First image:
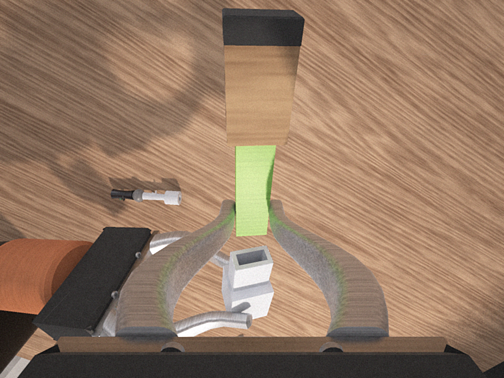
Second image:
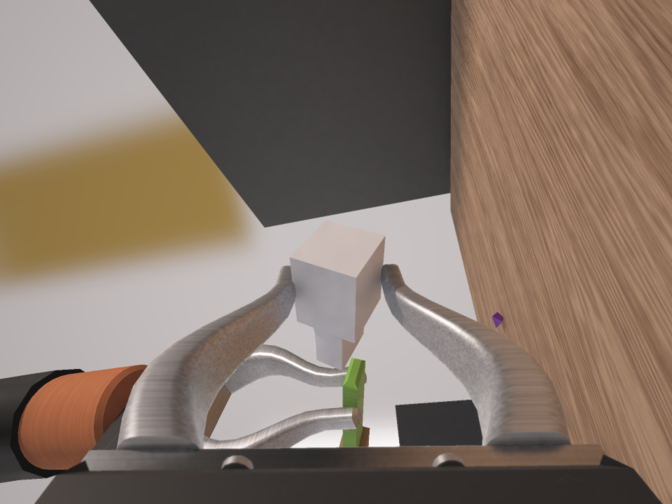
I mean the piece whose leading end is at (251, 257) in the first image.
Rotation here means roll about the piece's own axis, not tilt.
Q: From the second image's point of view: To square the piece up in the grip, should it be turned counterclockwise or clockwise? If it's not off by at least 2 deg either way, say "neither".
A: counterclockwise
